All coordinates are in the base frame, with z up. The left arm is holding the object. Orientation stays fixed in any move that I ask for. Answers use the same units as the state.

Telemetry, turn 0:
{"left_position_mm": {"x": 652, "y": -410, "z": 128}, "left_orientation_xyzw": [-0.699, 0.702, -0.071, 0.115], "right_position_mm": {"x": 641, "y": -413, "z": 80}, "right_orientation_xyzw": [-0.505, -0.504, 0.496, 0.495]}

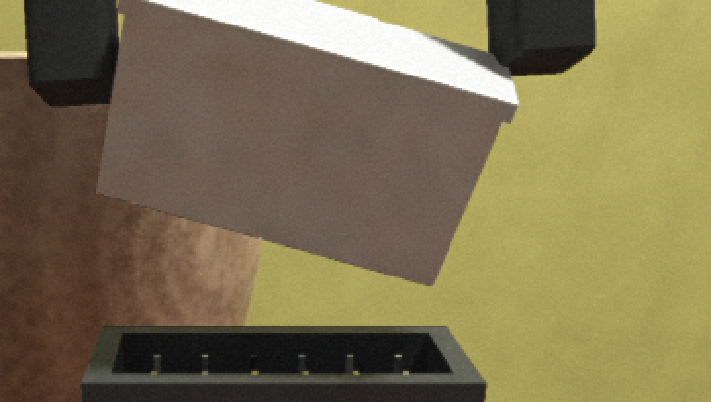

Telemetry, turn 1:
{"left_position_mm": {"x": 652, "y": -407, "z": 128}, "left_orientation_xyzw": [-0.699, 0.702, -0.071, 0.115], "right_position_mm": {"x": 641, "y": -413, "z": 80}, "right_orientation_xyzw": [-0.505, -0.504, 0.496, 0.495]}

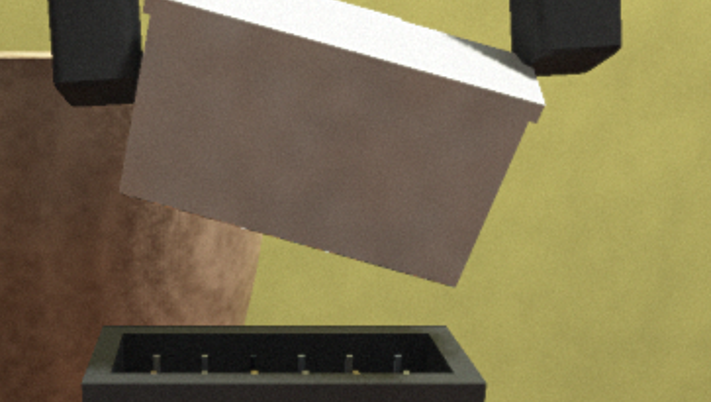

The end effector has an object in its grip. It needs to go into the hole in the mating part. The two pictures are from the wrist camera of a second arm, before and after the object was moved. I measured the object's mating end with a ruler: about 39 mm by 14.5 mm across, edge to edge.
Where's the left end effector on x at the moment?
652
